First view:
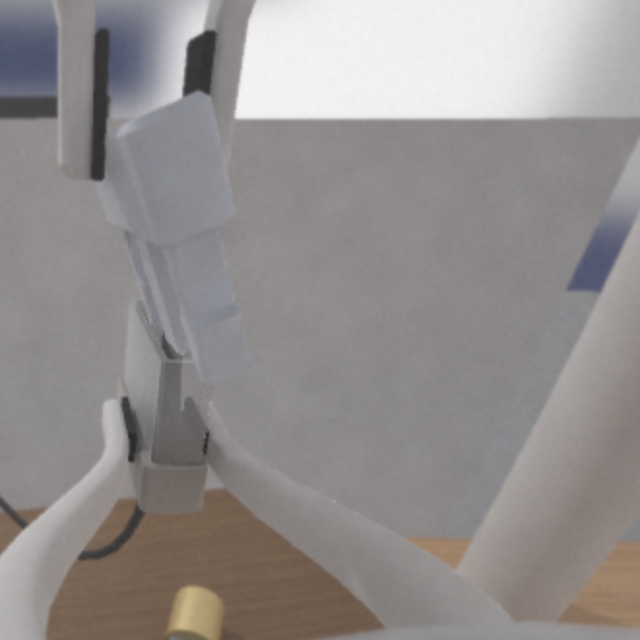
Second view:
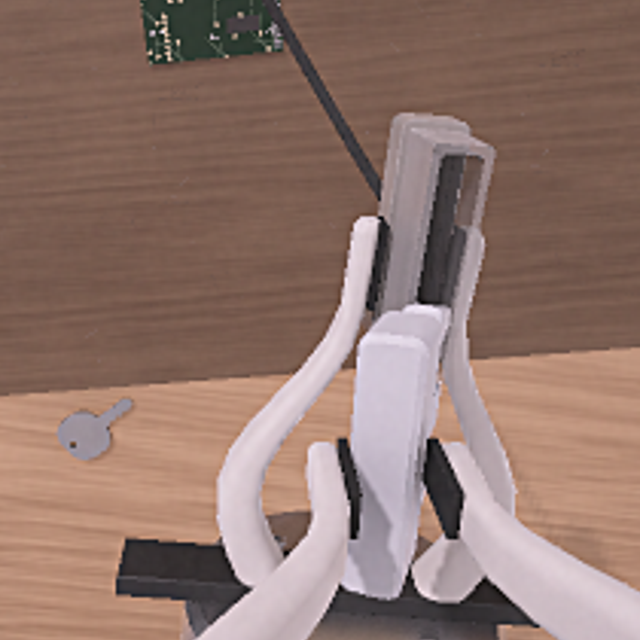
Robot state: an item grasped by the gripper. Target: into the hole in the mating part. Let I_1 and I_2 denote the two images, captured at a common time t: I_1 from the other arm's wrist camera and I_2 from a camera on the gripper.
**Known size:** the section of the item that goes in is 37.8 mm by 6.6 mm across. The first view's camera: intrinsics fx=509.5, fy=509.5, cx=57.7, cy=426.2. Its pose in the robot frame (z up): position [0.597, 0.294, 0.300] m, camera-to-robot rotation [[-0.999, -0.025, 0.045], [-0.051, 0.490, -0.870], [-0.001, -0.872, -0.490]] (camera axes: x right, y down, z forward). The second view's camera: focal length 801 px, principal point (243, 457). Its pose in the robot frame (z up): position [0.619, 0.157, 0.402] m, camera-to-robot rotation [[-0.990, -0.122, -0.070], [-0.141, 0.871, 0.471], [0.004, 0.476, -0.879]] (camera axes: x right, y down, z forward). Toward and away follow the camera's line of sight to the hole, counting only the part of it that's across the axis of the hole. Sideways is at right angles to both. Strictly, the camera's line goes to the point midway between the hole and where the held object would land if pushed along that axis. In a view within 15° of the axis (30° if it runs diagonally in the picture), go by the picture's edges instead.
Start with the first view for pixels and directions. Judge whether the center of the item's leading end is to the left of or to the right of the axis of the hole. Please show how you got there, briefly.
Leading end at (191, 342), hole at (166, 325)
Gap along the axis ≈ 4.2 mm
Pushed straight in, it lands at (188, 365)
Its miss has a component of 26.7 px to the right
Scale that way ≈ 5.34 px/mm
Offset = 26.7 / 5.34 = 5.0 mm
Final answer: right
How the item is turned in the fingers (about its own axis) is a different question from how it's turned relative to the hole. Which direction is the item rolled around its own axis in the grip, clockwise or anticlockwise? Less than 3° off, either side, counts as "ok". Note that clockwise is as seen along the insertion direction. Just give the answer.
ok
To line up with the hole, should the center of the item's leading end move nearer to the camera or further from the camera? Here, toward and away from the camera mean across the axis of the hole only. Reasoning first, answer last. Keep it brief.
The first view: leading end at (191, 342), hole at (166, 325)
The second view: leading end at (420, 398), hole at (441, 272)
Let g be the gap along the axis, d the offset away from the first view's camera, and s the offset to the right in the first view
s ≈ 5.0 mm
In the first view it looks -2.5 mm out along the axis: 0.95 g + 0.3 d - 0.01 s = -2.5
In the second view it looks -16.2 mm across the axis (right is positive): 0.88 d + 0.48 s = -16.2
Solving: g = 4.1 mm, d = -21.1 mm
Final answer: further
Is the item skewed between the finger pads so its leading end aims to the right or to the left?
right
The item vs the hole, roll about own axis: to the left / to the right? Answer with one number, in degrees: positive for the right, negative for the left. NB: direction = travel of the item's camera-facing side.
4
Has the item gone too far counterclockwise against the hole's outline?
Yes
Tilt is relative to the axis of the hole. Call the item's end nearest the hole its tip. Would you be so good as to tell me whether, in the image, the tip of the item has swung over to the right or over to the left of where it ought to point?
It has swung 21° over to the right.
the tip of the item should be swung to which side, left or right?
left
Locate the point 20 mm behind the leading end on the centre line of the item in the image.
(158, 224)
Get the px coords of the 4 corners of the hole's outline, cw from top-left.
(135, 300), (164, 300), (208, 359), (168, 359)
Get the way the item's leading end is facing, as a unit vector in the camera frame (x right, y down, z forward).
[0.37, 0.82, 0.44]
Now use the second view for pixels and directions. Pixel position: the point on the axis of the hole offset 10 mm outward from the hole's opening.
(455, 289)
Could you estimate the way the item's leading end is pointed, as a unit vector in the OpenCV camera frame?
[0.36, -0.39, 0.85]
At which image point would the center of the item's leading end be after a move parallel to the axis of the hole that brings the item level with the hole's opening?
(416, 389)
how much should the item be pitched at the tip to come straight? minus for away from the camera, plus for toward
+15°
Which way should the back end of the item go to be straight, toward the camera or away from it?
Away from the camera, by 15°.
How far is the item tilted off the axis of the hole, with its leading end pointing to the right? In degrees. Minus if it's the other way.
15
